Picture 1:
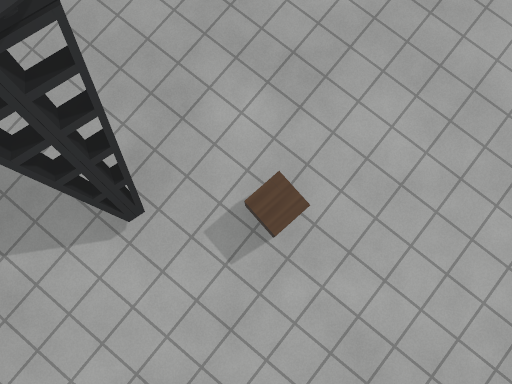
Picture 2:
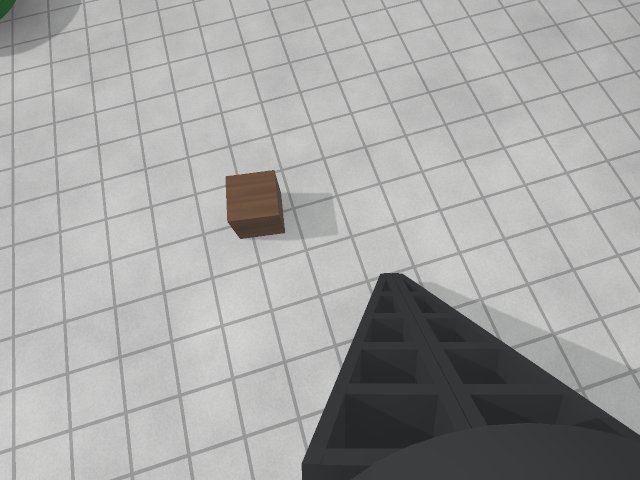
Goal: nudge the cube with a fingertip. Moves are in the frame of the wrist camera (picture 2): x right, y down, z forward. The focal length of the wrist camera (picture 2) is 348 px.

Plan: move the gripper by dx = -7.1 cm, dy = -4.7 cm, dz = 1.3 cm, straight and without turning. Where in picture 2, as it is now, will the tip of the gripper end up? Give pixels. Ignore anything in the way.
[226, 176]

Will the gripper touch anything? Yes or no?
Yes
